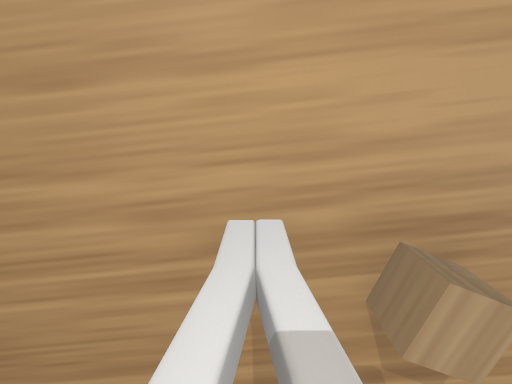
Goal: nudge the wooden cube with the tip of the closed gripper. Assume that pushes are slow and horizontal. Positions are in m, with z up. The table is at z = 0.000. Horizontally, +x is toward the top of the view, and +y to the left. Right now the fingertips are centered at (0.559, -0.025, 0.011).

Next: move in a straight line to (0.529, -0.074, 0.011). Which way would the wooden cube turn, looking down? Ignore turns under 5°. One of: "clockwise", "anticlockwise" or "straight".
anticlockwise

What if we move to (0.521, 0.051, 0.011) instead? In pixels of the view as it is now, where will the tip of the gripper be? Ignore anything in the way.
(43, 336)
